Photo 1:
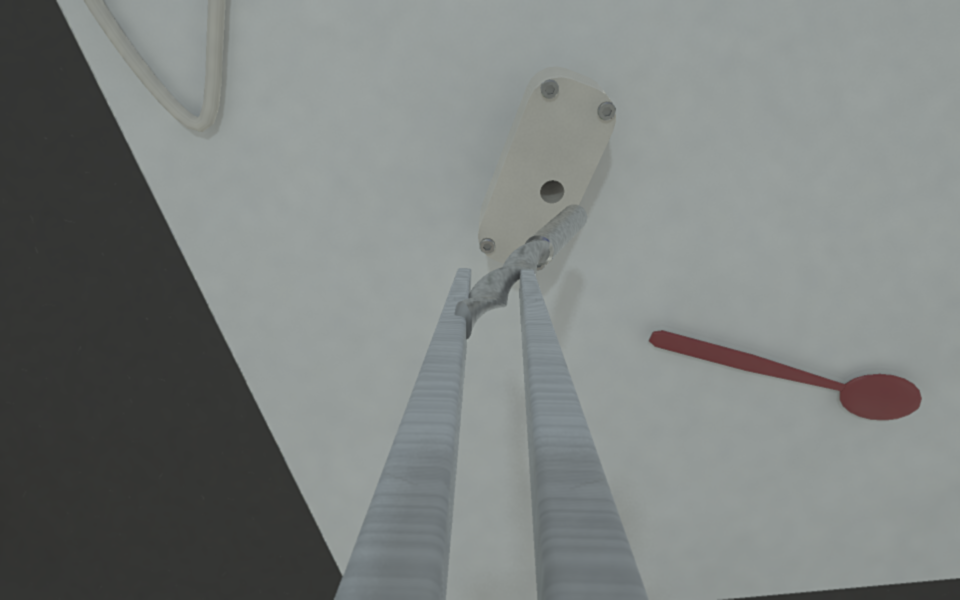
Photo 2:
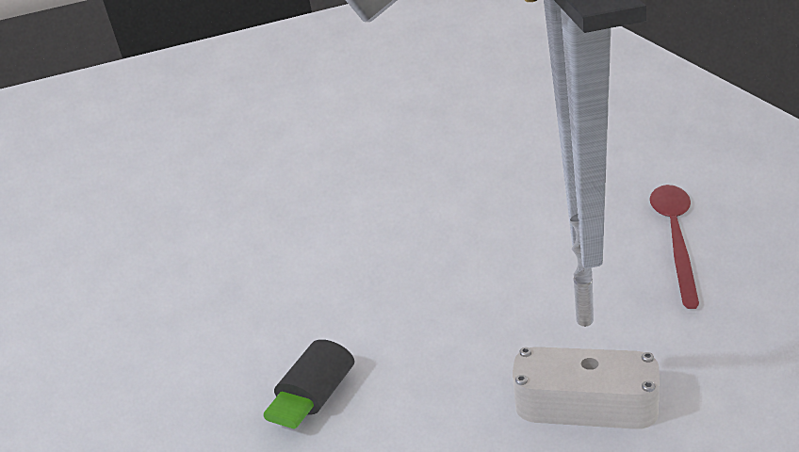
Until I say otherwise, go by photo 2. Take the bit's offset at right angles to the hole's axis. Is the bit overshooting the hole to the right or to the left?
left

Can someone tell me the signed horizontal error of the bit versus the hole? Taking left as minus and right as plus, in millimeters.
-1.8 mm

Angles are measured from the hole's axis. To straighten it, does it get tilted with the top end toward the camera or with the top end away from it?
Top away

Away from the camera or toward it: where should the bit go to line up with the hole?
Toward it
